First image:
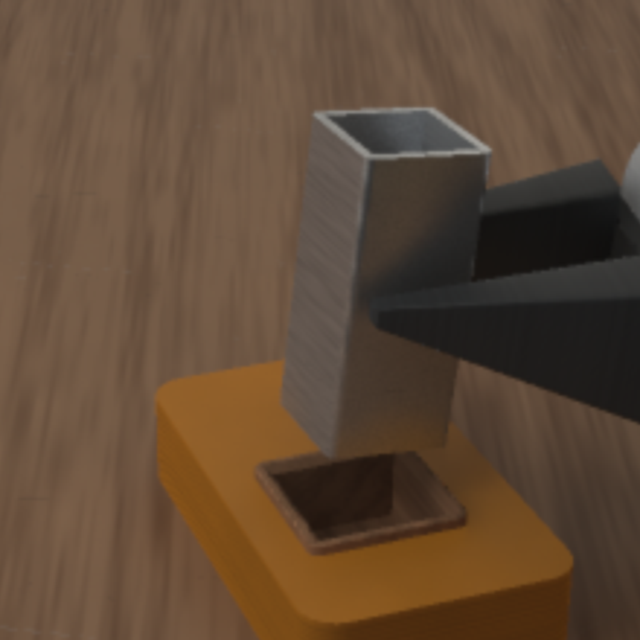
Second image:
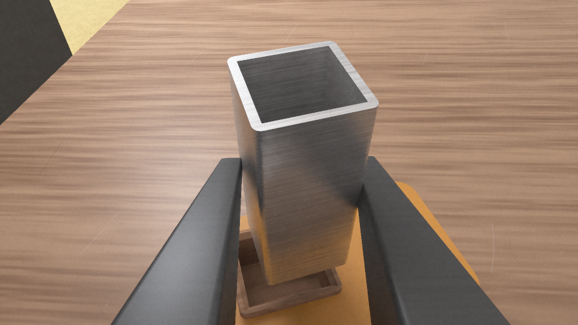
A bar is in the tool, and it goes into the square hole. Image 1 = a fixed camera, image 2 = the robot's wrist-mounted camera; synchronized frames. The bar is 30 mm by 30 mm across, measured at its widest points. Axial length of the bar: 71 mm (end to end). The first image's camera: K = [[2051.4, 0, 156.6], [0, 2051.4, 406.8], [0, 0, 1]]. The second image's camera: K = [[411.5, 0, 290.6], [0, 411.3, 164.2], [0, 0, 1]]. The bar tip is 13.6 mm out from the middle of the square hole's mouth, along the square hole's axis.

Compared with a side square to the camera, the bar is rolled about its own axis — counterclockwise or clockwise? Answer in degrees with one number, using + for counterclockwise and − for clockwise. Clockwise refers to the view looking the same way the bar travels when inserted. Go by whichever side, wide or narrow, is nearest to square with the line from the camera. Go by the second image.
19
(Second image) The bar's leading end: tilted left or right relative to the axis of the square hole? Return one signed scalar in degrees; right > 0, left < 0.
-2
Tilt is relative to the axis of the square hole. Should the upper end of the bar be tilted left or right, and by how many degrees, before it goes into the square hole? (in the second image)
Left, 2 degrees
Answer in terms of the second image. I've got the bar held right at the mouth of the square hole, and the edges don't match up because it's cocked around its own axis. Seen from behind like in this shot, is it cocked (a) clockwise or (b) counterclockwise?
b
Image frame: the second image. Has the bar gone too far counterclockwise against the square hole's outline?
Yes
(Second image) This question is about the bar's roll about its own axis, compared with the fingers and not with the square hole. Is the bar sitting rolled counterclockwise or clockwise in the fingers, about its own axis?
Counterclockwise
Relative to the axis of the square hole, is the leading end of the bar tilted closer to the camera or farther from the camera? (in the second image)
Farther
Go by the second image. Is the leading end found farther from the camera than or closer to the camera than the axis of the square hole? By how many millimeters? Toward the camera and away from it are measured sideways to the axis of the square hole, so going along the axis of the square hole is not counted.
Closer, 1.5 mm
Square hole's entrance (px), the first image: (359, 488)
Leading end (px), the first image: (361, 423)
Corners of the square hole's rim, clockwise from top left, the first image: (271, 467), (394, 444), (449, 509), (321, 535)
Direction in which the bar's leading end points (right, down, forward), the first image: [-0.08, 0.89, 0.45]
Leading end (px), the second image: (295, 239)
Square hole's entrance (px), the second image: (280, 259)
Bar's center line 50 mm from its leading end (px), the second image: (297, 141)
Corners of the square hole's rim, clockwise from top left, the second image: (234, 238), (306, 221), (331, 282), (248, 304)
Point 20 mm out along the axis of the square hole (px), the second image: (276, 226)
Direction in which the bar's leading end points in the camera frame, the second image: [0.00, 0.68, 0.73]
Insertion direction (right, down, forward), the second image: [0.04, 0.75, 0.66]
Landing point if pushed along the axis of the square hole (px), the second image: (296, 261)
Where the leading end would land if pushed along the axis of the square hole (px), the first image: (360, 473)
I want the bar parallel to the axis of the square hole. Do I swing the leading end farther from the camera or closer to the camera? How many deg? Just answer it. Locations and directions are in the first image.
Farther, 3°
